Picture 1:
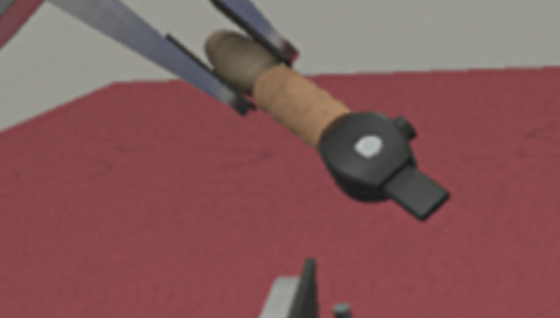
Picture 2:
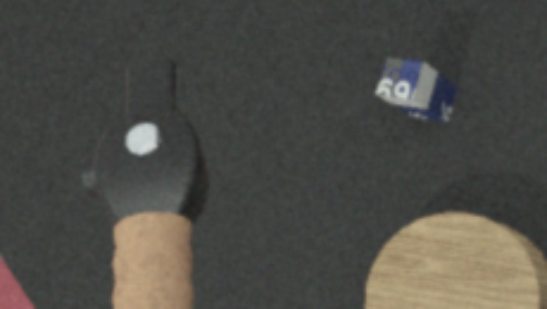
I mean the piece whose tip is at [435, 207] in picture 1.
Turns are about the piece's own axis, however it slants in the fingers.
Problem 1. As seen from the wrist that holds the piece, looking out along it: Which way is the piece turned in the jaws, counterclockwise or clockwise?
counterclockwise
